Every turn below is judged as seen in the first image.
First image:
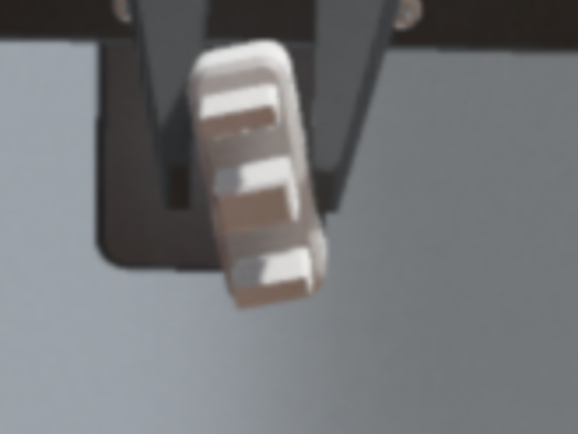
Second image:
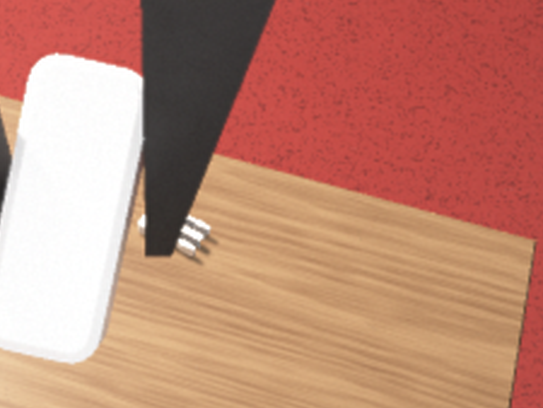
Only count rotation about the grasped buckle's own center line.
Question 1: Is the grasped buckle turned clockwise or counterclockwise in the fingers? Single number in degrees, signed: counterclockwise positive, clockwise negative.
13
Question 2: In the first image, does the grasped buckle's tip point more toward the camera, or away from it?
Toward
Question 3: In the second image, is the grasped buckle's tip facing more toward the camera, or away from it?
Away
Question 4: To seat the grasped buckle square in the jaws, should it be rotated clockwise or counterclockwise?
Clockwise
